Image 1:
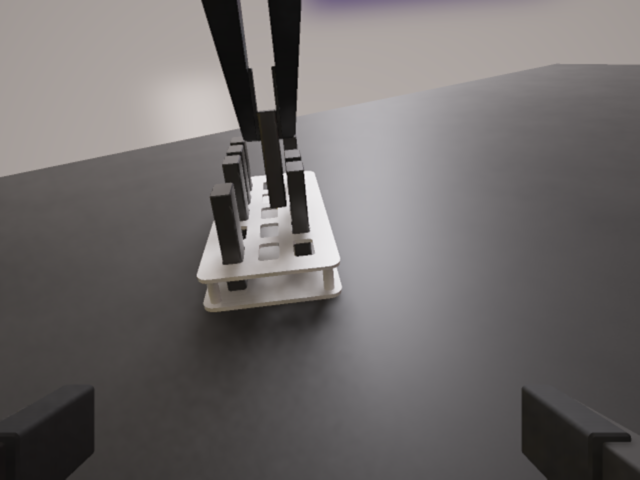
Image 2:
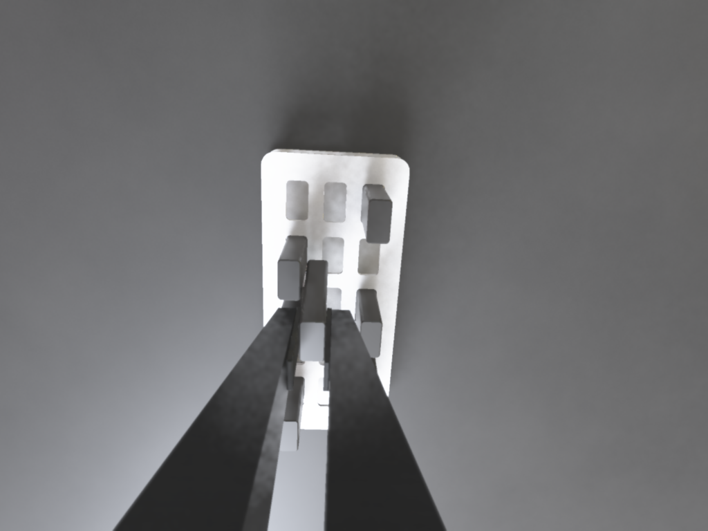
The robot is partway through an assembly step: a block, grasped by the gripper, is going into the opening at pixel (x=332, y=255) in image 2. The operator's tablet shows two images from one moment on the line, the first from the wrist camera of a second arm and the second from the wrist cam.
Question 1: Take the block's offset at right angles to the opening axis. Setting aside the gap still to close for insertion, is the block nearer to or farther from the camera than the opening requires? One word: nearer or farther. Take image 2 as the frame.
farther
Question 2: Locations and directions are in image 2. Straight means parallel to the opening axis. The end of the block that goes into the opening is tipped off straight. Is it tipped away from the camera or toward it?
toward
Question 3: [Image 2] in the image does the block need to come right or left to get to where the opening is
right
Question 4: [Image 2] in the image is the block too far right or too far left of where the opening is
too far left
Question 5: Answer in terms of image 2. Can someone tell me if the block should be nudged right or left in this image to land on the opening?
It should be nudged right.
